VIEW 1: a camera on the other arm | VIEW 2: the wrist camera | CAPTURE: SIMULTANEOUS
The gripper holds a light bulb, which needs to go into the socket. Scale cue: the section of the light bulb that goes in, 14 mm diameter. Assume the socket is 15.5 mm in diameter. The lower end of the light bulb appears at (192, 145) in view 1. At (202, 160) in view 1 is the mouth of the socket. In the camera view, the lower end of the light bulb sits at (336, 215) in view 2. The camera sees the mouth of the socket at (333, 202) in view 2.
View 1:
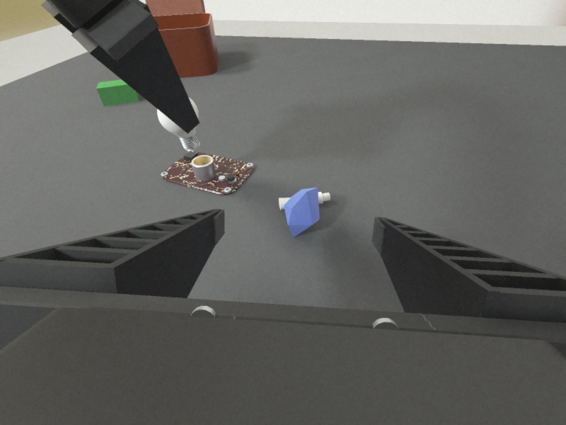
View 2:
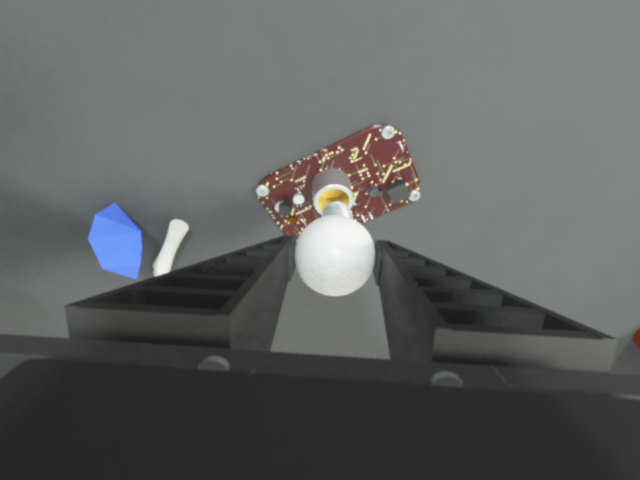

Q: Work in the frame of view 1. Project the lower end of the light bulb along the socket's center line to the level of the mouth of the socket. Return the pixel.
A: (196, 163)

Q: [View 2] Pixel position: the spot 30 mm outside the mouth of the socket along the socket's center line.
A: (340, 244)

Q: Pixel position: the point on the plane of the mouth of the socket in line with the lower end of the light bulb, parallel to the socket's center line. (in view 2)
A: (333, 192)

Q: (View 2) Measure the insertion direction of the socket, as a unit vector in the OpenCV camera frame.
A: [-0.06, -0.66, 0.75]

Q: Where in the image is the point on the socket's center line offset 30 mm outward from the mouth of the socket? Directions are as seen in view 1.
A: (194, 129)

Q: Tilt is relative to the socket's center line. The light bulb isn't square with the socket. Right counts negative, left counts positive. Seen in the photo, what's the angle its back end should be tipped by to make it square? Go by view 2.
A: -5°

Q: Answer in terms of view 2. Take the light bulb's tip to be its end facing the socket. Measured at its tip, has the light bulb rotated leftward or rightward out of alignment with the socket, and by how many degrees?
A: Rightward, 5°

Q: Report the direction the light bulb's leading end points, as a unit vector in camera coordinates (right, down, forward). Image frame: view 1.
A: [0.09, 0.58, 0.81]

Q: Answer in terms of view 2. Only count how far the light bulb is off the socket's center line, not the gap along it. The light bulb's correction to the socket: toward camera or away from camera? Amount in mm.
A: Away from camera, 6 mm.

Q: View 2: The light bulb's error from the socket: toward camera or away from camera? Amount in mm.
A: Toward camera, 6 mm.

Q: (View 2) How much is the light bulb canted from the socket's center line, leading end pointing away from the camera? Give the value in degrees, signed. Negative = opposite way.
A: 11

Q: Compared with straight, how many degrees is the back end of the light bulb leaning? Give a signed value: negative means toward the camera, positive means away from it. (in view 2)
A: -11°

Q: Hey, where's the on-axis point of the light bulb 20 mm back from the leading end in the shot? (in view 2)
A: (335, 239)

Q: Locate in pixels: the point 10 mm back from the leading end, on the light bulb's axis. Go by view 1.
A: (188, 136)

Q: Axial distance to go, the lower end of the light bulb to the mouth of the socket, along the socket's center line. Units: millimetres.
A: 17 mm

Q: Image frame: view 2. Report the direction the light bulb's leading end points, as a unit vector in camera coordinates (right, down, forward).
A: [0.07, -0.52, 0.85]

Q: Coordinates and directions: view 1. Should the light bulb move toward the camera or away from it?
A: away

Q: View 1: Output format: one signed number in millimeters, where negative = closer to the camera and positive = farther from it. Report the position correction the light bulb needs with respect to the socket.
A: 2
